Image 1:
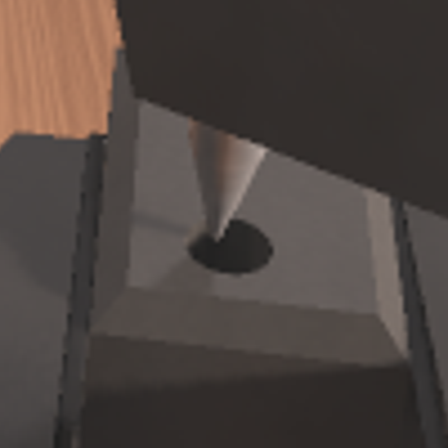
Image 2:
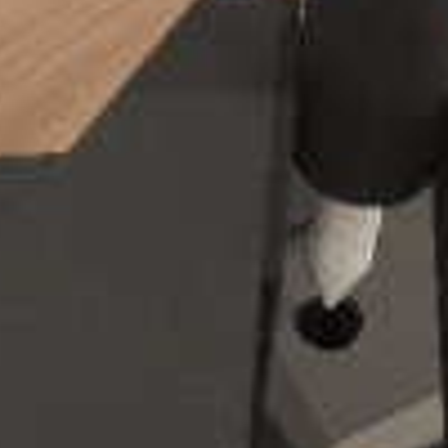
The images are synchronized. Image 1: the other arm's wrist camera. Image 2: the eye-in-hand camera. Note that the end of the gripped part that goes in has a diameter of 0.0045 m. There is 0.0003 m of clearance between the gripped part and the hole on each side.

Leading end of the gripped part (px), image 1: (214, 235)
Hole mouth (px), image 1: (228, 245)
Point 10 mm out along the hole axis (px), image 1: (248, 99)
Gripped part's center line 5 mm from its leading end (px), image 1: (224, 163)
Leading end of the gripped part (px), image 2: (328, 304)
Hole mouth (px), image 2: (327, 317)
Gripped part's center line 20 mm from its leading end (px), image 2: (362, 140)
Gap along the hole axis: 0 mm
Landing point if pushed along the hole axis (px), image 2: (328, 305)
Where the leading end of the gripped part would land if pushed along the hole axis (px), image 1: (214, 237)
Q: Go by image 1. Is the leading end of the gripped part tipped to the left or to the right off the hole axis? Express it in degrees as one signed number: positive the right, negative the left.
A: 0
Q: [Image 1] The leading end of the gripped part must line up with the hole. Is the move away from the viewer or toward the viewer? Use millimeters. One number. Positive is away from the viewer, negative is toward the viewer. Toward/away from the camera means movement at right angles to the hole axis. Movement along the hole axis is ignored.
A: 0
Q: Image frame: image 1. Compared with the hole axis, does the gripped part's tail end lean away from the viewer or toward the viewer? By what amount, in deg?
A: 0 degrees
